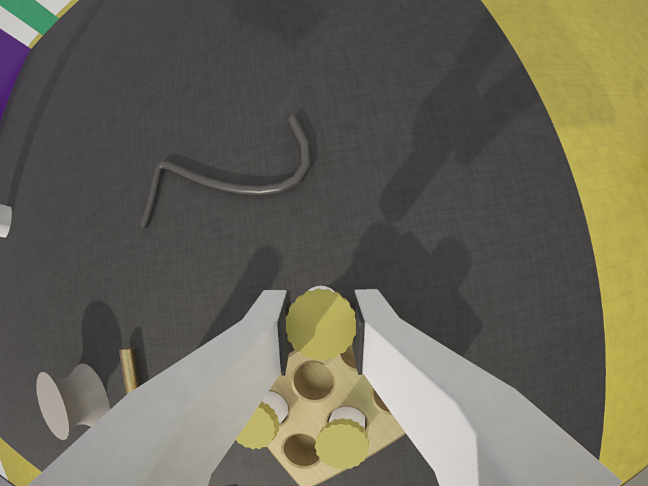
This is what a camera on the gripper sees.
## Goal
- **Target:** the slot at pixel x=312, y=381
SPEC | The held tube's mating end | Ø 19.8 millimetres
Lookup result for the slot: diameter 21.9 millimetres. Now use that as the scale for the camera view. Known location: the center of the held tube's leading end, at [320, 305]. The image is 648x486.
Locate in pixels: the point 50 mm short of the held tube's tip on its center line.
[321, 325]

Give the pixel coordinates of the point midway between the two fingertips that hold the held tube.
[320, 313]

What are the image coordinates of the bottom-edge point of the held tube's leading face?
[320, 322]

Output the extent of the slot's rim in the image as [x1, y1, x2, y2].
[293, 362, 333, 400]

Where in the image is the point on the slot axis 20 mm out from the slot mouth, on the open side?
[305, 391]

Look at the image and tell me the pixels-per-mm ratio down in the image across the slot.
1.8

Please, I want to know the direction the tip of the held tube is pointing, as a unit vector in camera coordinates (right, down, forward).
[-0.01, 0.06, 1.00]

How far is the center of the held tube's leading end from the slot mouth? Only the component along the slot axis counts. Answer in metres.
0.0087 m

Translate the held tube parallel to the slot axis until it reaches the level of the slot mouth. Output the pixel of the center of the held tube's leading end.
[323, 305]

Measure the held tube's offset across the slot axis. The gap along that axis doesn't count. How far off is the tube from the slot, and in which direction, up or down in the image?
42.0 mm up

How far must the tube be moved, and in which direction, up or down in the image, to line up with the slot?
42.0 mm down

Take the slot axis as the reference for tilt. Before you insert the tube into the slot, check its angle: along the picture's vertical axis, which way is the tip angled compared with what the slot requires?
Up

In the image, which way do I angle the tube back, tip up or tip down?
Tip down

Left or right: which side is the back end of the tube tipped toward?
Right

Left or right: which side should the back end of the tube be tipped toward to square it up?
Left

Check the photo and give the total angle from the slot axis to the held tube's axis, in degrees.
12°
